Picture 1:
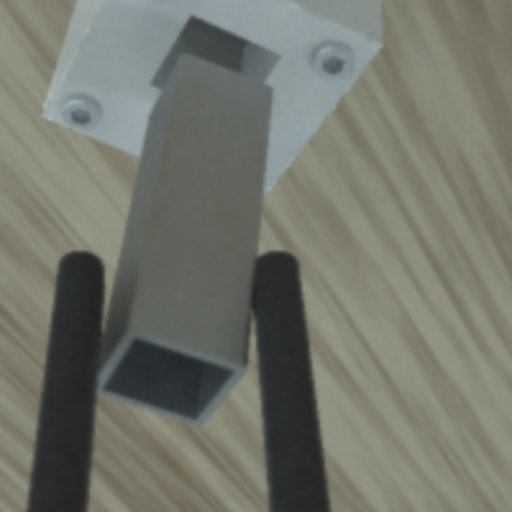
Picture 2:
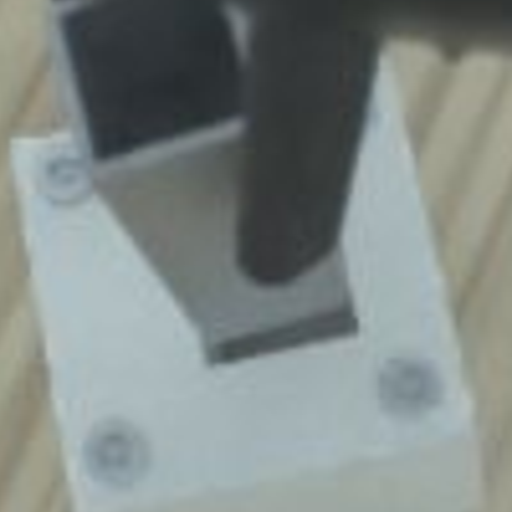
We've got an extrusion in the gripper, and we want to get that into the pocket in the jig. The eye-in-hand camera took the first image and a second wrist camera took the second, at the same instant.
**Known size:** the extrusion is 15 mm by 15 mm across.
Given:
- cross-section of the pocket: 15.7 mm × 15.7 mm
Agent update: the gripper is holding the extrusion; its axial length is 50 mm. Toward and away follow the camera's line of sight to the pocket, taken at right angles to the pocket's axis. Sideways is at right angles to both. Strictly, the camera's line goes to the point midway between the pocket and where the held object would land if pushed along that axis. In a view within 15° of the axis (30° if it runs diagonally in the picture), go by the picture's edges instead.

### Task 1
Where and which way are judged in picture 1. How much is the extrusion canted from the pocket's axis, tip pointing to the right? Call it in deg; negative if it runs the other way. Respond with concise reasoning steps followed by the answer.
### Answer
Tip at (209, 103)
30 mm back along its center line: (186, 254)
If it were straight, that would be at (190, 249)
The difference has a component of 3.2 px to the left
At about 7.6 px/mm, that's 3.2 / 7.6 = 0.4 mm
Its back end leans asin(0.4 / 30) = 1° that way, so its tip points to the right
Final answer: 1

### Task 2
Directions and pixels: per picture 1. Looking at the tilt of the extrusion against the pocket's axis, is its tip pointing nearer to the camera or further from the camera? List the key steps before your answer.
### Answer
If it were straight, the extrusion would be seen about 40° from end-on
It's seen about 42° from end-on
Its back end leans 42 - 40 = 2° further from the camera, so its tip points nearer to the camera
Final answer: nearer

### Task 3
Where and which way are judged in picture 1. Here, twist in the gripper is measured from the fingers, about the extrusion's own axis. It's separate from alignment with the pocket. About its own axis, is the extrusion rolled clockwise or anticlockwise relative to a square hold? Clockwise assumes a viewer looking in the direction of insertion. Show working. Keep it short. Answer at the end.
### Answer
Across its tip, its midline runs from (164, 86) to (255, 120)
Square in the fingers, that would run from (160, 99) to (259, 107)
So it's rolled about 21° clockwise
Final answer: clockwise

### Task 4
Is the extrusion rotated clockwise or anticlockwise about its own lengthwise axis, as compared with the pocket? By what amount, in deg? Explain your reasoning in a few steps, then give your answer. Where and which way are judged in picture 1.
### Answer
Across its tip, its midline runs from (164, 86) to (255, 120)
Matched to the pocket, that would run from (165, 84) to (253, 122)
So it's rolled about 4° anticlockwise
Final answer: anticlockwise, 4°

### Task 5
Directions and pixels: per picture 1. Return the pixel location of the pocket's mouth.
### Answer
(214, 70)

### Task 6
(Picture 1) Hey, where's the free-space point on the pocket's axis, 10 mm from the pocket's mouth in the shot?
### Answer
(208, 111)

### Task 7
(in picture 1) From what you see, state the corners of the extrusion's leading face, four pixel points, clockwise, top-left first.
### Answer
(182, 51), (275, 87), (235, 151), (147, 118)

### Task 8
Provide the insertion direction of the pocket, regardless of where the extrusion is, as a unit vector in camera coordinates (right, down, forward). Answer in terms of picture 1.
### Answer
[0.11, -0.68, 0.73]

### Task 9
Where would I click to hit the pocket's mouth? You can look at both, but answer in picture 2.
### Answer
(267, 277)

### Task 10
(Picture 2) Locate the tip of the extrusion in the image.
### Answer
(258, 253)

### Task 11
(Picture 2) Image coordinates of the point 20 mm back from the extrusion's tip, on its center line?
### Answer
(223, 188)

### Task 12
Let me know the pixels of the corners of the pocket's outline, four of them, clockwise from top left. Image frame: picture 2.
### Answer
(177, 222), (327, 188), (360, 333), (206, 368)

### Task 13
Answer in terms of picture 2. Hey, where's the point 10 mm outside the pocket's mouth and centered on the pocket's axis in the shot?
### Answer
(256, 247)

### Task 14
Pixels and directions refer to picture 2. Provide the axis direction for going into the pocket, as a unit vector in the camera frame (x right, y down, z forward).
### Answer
[0.12, 0.29, 0.95]

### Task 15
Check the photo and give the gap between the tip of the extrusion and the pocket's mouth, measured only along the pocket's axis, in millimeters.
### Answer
8.1 mm

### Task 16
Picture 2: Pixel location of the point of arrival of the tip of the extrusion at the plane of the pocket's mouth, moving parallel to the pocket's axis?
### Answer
(267, 277)

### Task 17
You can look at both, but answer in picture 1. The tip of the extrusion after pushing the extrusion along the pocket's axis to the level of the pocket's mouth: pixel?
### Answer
(214, 70)
